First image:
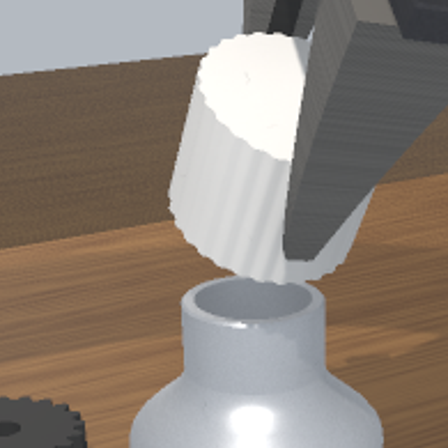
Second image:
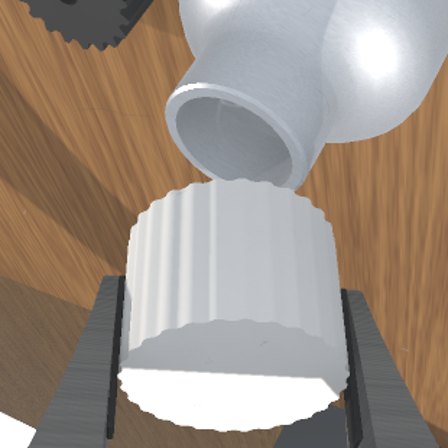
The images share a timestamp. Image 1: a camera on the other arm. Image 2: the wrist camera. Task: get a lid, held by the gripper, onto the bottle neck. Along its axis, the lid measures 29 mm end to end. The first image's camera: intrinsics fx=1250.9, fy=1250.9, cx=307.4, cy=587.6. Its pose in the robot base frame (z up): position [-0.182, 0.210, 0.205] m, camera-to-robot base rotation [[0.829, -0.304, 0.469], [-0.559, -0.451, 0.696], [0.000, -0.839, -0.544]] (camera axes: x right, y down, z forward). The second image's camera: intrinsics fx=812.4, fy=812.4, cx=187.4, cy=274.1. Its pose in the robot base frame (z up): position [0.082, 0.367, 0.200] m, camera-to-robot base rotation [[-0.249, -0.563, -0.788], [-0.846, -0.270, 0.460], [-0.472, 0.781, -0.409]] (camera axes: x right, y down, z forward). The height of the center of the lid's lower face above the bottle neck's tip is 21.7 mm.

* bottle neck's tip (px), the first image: (253, 298)
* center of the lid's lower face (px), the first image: (261, 215)
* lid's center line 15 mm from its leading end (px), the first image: (279, 158)
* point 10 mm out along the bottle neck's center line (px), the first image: (252, 254)
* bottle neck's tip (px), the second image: (232, 145)
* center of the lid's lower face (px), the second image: (230, 248)
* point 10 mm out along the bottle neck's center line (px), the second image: (210, 181)
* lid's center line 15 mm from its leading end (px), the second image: (231, 312)
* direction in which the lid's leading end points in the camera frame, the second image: [0.02, -0.81, 0.59]
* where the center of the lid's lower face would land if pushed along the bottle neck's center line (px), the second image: (278, 167)
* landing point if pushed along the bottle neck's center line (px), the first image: (263, 314)
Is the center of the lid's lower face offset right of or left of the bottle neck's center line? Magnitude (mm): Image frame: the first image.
2.2 mm right
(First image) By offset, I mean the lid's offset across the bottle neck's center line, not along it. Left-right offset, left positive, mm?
-2.2 mm
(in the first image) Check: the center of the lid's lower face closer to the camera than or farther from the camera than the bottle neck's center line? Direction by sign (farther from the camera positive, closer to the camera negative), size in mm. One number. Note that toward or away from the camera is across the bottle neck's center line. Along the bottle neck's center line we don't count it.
-10.3
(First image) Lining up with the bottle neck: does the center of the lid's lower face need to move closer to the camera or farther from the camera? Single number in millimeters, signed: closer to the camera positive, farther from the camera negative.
-10.3
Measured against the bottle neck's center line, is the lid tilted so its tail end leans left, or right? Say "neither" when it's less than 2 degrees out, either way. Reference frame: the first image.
right
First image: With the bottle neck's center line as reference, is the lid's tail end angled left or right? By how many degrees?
15 degrees right
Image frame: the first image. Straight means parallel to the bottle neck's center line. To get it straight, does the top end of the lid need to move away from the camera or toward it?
Away
